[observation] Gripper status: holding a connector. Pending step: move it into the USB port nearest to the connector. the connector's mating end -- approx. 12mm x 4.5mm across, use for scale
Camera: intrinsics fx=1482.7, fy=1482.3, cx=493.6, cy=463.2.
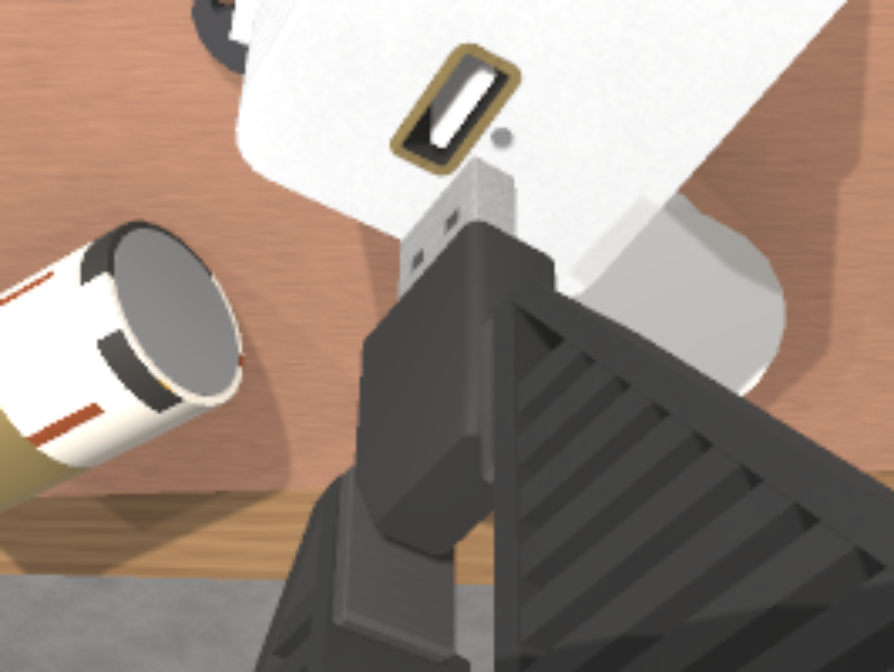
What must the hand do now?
Turn the connector 2.9° counterclockwise, as seen from its rear end. Then push it straight in.
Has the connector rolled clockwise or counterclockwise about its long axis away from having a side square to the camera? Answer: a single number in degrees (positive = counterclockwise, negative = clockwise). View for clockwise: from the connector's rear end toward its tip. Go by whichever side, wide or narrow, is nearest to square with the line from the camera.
-33.6
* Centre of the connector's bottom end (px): (456, 210)
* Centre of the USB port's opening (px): (454, 111)
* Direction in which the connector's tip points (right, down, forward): [-0.01, -0.75, 0.66]
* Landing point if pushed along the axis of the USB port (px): (456, 112)
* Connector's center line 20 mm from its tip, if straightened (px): (457, 369)
